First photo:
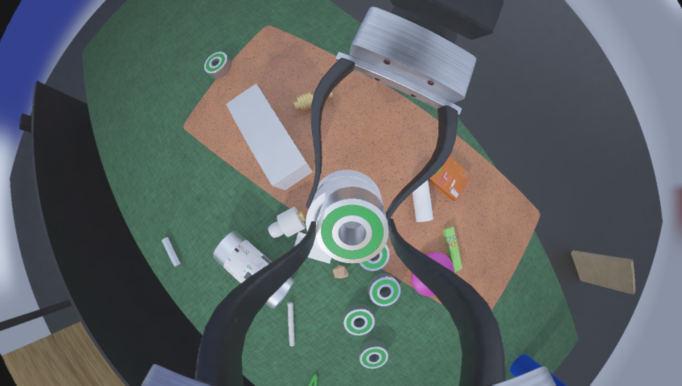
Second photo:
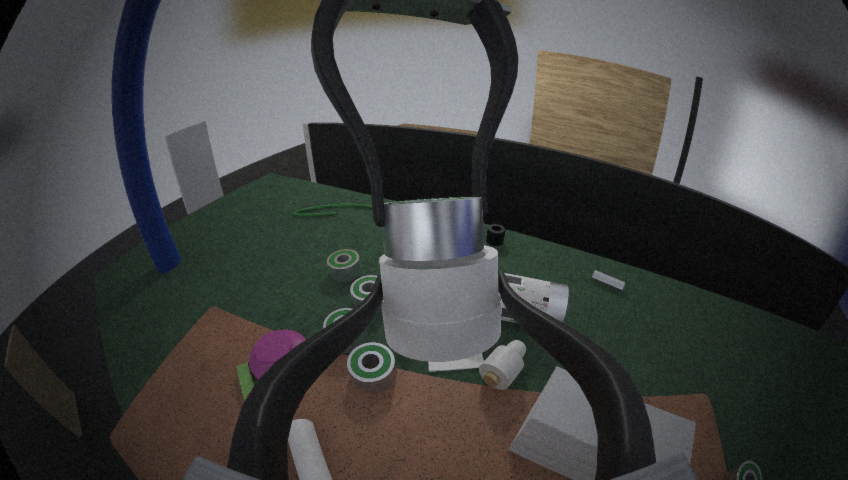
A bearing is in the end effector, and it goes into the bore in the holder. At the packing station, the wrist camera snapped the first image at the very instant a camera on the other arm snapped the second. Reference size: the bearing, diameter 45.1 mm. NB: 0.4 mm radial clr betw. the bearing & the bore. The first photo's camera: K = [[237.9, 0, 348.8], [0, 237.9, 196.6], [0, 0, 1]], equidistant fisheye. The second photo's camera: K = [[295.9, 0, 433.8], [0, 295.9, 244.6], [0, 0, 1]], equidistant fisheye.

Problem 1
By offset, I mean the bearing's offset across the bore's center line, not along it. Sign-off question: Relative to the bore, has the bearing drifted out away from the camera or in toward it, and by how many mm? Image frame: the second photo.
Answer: In toward the camera, 9.6 mm

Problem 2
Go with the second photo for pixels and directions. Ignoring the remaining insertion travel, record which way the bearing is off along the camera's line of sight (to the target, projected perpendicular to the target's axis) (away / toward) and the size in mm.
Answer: Toward, 9.6 mm

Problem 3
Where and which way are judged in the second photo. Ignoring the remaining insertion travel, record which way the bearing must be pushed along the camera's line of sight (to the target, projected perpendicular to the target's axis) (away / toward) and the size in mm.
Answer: Away, 9.6 mm

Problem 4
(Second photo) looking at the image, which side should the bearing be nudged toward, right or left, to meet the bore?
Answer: right
